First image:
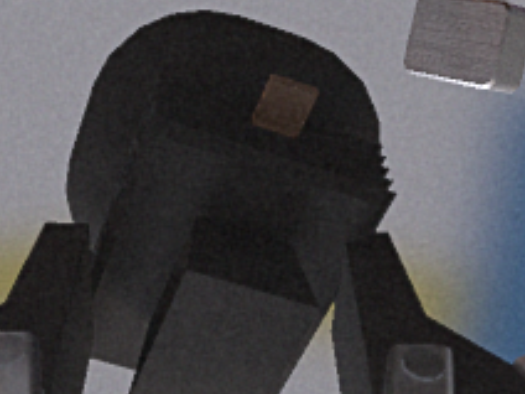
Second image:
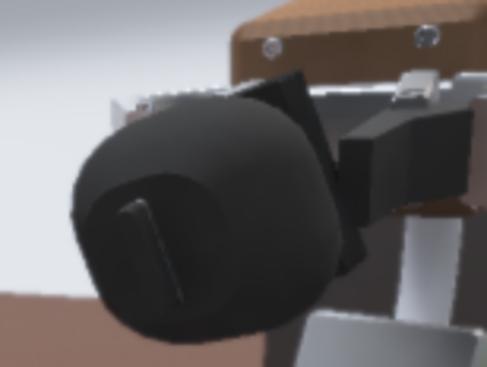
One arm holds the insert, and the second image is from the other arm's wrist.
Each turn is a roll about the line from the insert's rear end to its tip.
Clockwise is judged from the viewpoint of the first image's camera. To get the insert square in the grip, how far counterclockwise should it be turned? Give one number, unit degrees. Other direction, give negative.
19
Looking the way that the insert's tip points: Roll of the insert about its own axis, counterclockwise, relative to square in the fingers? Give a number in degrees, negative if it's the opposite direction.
-19
